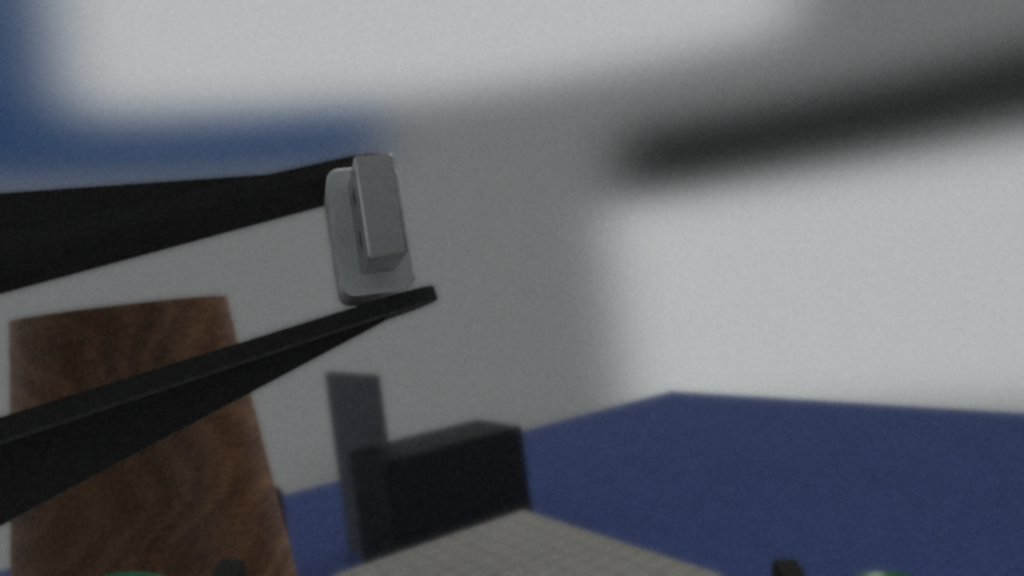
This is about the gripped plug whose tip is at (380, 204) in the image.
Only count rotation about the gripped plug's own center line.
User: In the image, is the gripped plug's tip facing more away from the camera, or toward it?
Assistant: Toward
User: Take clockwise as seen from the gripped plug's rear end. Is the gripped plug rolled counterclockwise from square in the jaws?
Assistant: Yes
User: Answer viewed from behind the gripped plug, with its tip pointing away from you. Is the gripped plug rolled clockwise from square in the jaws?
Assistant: No
